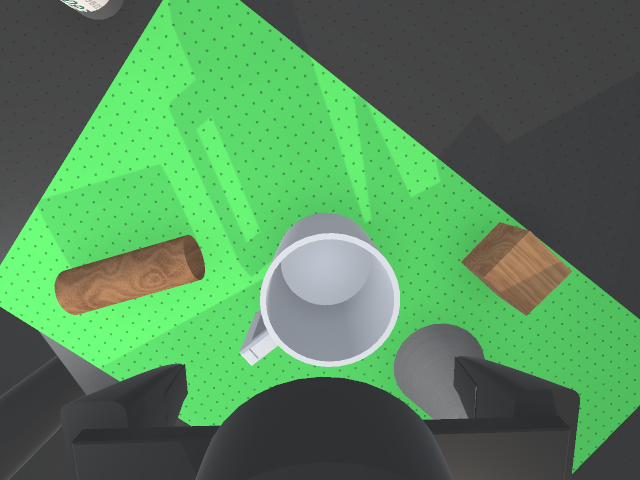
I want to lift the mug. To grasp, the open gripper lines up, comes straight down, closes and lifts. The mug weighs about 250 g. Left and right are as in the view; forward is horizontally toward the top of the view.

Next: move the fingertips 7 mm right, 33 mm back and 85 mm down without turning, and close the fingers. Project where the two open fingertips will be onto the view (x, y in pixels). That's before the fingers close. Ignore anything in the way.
(245, 353) and (414, 349)

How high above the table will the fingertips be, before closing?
84 mm

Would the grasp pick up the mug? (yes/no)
no

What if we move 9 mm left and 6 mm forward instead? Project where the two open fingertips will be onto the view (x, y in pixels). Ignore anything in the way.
(162, 364) and (431, 357)

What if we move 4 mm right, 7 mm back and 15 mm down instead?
(207, 374) and (448, 368)

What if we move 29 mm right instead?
(259, 378) and (525, 371)
